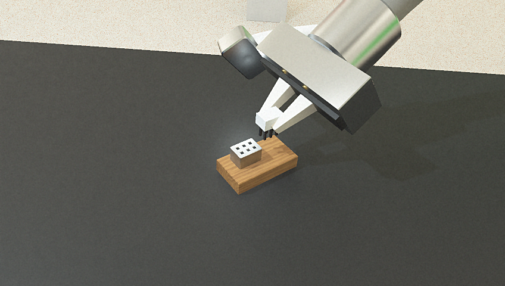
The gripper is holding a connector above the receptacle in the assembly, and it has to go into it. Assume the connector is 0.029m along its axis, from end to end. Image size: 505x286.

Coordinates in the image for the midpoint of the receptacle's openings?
[246, 147]
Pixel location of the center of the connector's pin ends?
[268, 135]
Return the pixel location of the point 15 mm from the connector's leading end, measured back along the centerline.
[269, 124]
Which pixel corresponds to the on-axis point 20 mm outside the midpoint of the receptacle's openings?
[247, 133]
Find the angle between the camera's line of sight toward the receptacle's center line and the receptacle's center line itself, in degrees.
48°
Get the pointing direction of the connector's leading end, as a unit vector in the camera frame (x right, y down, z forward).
[-0.06, 0.75, 0.66]
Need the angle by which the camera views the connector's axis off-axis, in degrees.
50°
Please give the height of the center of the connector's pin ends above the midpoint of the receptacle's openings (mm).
4.3 mm
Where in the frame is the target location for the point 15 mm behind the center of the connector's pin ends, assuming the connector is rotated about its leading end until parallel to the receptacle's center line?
[269, 124]
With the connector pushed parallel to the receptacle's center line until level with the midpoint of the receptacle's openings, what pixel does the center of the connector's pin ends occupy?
[268, 138]
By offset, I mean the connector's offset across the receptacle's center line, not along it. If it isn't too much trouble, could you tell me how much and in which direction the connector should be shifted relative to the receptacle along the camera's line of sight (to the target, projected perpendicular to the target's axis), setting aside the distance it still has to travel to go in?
18.9 mm toward the camera
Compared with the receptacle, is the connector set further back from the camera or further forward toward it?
Further back
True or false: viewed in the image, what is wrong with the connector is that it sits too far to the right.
True
